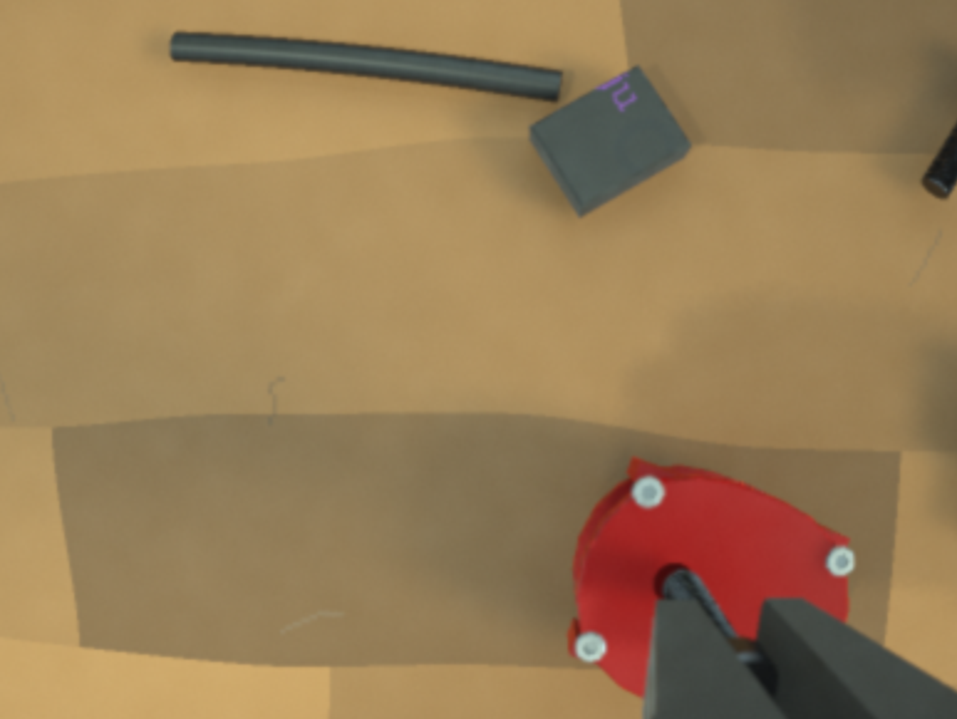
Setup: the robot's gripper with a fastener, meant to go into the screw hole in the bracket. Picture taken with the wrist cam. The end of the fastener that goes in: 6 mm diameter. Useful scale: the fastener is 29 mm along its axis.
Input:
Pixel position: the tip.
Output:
[682, 587]
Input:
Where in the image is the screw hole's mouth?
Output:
[674, 584]
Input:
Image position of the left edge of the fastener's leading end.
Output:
[663, 588]
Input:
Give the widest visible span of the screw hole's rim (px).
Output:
44
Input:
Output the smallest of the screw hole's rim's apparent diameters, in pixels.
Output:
42
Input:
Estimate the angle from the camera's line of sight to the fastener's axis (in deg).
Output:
29
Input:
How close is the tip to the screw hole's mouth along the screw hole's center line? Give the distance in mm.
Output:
Hard to tell when looking along the axis: probably 0 to 7 mm. A side view would help.
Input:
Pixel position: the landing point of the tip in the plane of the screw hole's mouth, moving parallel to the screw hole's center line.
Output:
[680, 584]
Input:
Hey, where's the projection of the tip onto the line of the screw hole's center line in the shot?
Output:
[676, 586]
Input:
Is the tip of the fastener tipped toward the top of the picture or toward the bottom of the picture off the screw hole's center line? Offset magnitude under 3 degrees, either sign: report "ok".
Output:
Up
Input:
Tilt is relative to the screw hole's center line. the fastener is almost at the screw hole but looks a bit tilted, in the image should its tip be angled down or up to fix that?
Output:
its tip should be angled down.
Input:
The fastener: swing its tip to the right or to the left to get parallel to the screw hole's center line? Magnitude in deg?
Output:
8 degrees right
